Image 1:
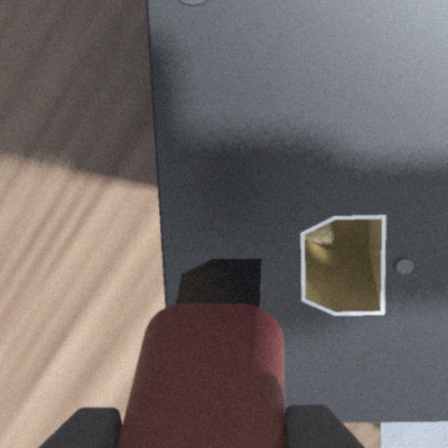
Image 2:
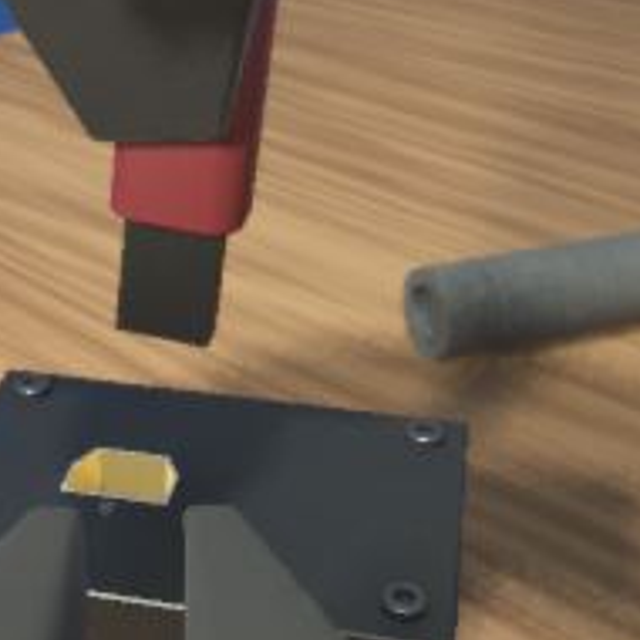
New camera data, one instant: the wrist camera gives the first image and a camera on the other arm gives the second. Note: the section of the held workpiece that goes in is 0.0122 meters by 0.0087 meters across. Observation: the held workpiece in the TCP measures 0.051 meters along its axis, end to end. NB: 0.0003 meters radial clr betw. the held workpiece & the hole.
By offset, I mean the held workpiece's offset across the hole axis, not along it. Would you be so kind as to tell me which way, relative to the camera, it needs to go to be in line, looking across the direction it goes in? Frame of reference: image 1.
Away from the camera
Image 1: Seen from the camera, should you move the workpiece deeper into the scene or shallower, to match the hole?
Deeper
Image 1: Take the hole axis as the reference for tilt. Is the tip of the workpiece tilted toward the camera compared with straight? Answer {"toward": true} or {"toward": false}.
{"toward": false}
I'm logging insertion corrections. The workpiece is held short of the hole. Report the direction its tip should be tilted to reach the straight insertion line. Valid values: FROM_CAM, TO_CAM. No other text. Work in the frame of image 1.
TO_CAM
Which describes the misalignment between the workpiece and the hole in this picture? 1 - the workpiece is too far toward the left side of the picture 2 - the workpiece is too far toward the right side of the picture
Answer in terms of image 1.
1
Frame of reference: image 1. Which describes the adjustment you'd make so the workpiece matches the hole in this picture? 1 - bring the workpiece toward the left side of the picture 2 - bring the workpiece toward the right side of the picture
2
